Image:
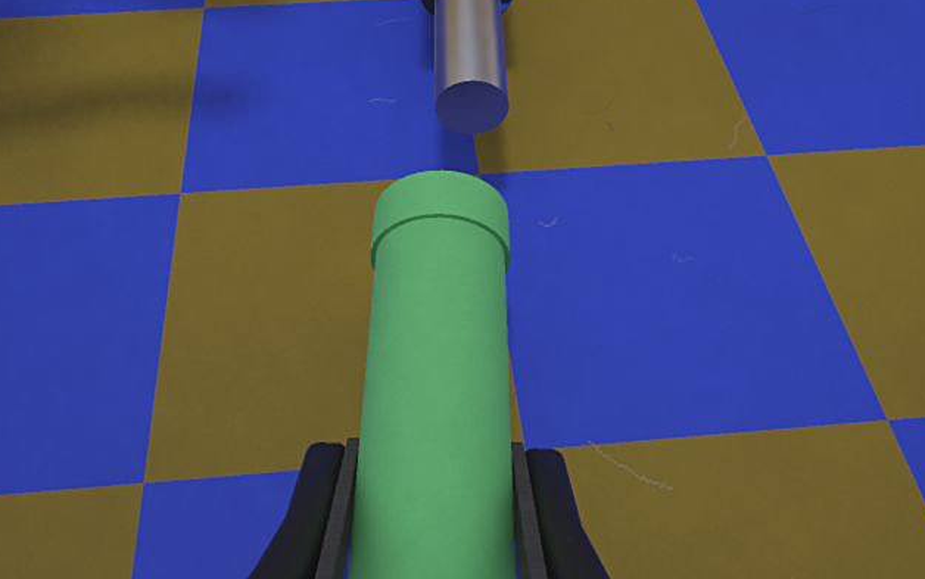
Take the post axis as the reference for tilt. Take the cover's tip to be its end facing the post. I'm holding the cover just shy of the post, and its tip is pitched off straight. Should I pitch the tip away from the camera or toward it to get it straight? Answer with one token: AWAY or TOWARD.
TOWARD

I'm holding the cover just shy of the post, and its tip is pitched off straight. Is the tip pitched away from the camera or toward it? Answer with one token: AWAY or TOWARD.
AWAY

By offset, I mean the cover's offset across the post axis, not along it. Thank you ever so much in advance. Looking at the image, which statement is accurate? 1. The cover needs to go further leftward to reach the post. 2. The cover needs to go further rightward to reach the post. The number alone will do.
2

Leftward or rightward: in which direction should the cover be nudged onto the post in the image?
Rightward

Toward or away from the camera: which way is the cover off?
Toward the camera
